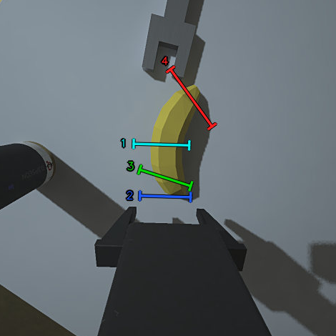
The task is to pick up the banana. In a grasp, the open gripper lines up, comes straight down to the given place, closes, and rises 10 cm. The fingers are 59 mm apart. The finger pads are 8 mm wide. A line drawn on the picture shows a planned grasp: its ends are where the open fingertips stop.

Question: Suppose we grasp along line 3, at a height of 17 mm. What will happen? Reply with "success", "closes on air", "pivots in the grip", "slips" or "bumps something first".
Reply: slips
